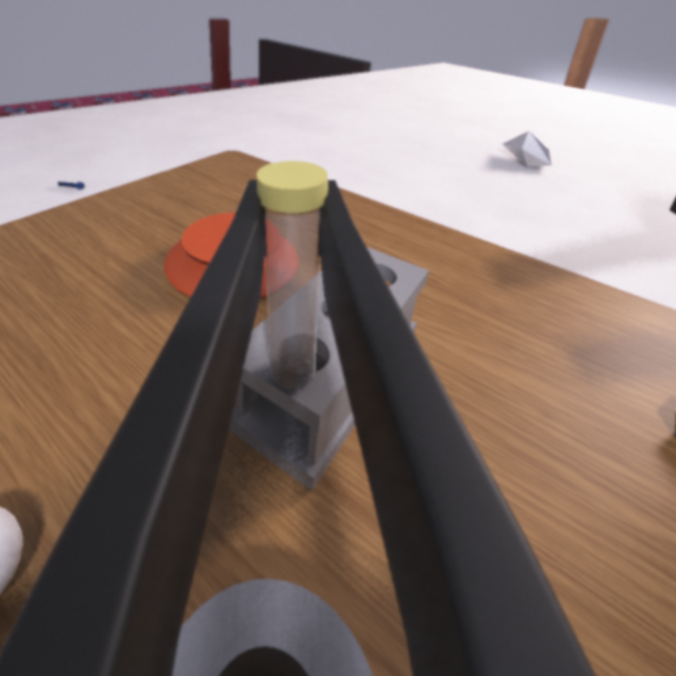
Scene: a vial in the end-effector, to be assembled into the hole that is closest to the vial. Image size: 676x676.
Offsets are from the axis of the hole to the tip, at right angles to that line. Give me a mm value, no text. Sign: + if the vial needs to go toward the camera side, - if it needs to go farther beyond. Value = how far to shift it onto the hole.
-9.1

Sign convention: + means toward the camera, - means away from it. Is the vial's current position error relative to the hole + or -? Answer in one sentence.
The error is +.

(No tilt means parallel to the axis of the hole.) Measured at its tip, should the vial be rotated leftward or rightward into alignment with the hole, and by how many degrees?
Leftward, 2°

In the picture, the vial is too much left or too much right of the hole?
Too much left
